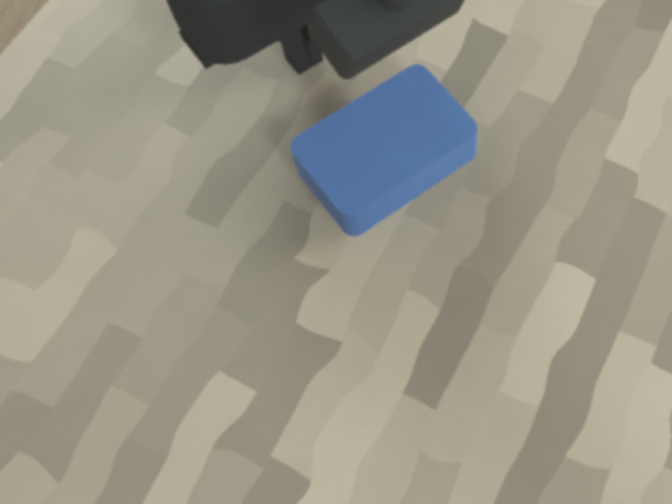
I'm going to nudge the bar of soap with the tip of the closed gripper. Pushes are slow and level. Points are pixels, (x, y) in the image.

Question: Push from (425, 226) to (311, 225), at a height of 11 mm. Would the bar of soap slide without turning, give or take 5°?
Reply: No.
